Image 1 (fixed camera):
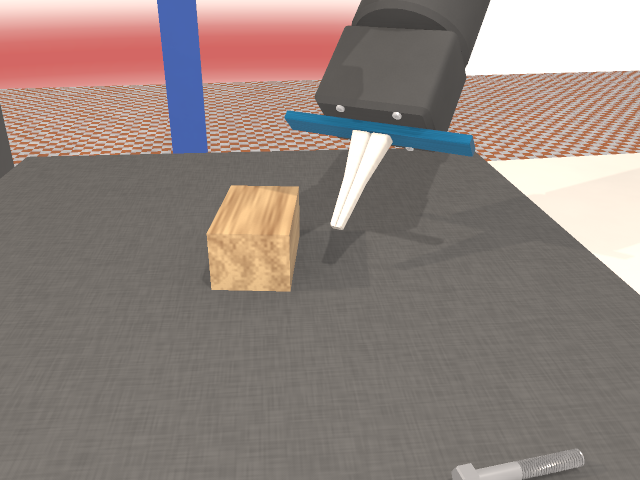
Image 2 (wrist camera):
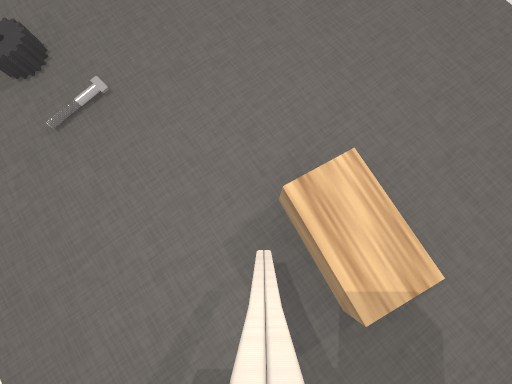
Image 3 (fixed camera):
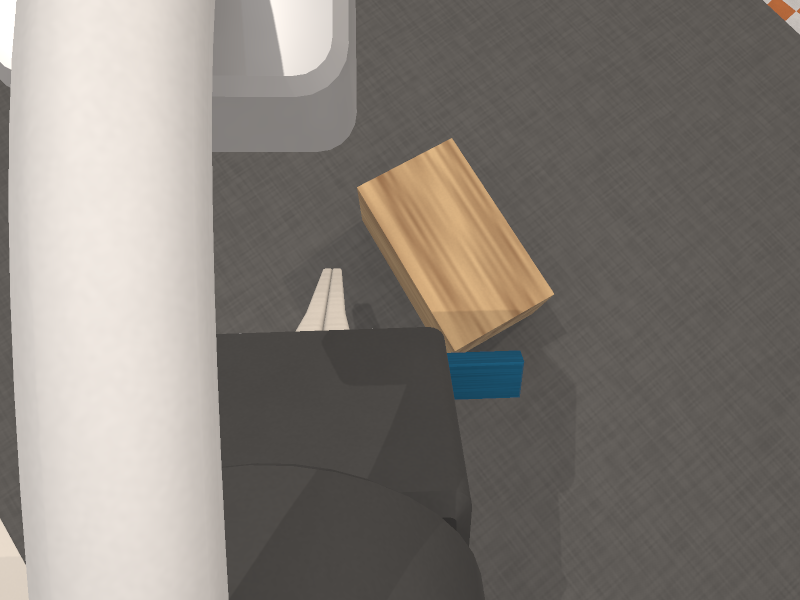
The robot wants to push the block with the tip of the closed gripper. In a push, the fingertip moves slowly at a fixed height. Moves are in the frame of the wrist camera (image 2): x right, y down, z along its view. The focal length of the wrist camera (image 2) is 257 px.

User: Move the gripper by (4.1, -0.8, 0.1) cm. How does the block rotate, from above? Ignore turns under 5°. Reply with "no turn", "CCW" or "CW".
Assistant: no turn

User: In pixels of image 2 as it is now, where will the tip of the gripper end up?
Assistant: (347, 235)

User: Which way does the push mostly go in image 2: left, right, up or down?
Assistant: right

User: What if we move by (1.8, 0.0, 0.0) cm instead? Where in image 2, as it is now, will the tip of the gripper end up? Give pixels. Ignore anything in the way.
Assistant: (300, 252)

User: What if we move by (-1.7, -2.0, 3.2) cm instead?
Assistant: (234, 206)

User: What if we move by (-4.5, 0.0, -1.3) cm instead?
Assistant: (161, 259)

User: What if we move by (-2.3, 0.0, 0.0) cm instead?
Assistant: (216, 252)

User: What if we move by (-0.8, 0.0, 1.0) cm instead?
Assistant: (247, 248)

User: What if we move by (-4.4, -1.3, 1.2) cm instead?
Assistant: (179, 222)
